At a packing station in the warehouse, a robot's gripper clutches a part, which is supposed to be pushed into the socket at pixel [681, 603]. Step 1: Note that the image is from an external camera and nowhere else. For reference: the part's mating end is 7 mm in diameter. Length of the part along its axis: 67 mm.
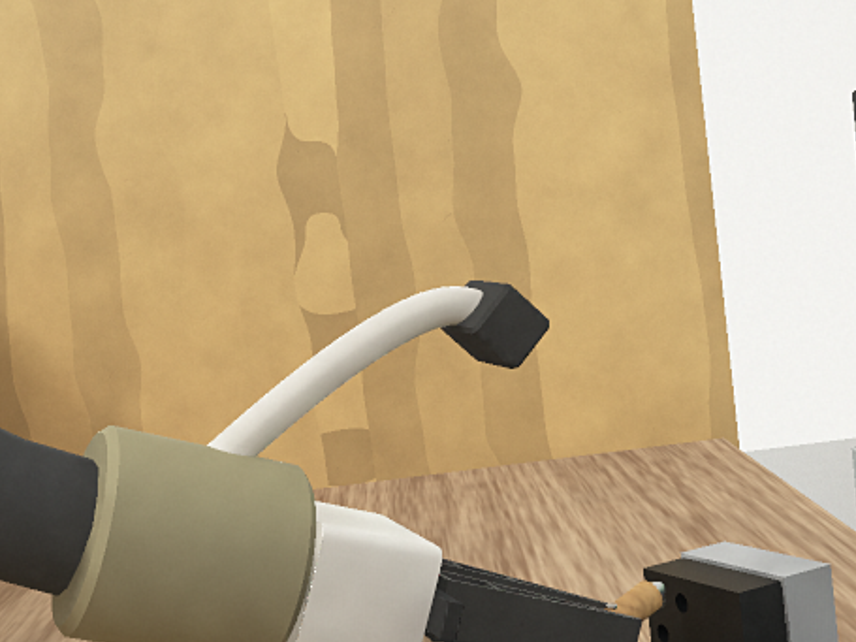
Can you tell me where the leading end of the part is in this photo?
(660, 587)

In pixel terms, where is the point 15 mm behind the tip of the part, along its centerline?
(636, 605)

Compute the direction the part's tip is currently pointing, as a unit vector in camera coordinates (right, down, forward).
[0.69, -0.37, 0.62]

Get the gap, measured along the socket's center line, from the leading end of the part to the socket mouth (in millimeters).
10 mm

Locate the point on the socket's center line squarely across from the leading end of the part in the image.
(661, 608)

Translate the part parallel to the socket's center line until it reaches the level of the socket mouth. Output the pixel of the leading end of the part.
(680, 581)

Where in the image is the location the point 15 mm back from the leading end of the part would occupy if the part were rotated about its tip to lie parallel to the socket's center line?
(628, 595)

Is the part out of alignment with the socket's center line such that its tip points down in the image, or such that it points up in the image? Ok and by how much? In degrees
Up, 17°

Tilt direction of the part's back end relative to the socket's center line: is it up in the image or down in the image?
Down

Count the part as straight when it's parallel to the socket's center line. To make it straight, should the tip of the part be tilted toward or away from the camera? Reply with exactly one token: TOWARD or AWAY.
TOWARD

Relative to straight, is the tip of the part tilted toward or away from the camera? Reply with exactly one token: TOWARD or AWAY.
AWAY
